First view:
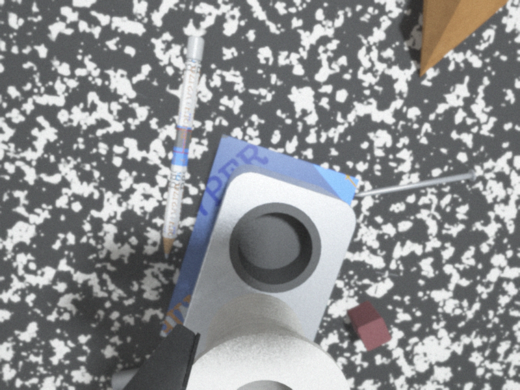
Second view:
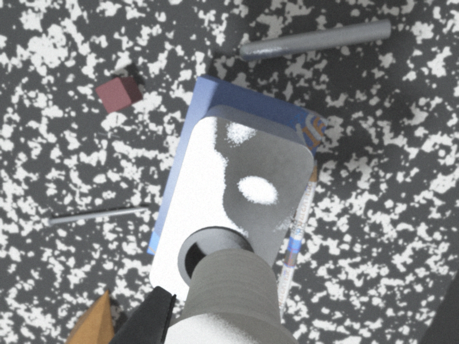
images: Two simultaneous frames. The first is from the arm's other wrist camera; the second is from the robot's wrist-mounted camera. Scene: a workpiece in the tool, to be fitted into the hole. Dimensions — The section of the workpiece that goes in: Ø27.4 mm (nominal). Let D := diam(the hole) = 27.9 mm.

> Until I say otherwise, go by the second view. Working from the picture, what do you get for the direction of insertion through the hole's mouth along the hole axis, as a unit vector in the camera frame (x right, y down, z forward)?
[0.06, -0.29, 0.95]
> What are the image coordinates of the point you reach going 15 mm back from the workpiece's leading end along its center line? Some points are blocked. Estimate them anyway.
(231, 320)
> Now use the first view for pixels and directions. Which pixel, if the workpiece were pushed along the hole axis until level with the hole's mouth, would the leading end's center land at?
(251, 289)
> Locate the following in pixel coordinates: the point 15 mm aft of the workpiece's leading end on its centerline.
(258, 369)
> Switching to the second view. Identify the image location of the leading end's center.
(233, 285)
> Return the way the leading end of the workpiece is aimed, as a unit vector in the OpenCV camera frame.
[0.06, -0.32, 0.95]
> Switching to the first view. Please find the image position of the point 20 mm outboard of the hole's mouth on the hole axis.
(281, 266)
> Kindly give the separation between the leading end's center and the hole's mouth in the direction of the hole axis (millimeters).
36.3
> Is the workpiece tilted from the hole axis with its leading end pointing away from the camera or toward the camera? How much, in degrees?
1.5 degrees away
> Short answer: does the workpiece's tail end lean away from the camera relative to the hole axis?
no
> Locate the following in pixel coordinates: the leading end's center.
(255, 339)
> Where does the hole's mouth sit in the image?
(275, 249)
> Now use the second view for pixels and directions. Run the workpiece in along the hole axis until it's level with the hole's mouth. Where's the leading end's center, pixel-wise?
(237, 232)
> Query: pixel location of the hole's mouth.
(216, 264)
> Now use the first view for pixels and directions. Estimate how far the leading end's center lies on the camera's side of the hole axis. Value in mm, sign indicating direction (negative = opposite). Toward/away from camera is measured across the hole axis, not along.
-13.7
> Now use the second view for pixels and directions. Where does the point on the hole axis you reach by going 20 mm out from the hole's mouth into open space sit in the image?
(211, 293)
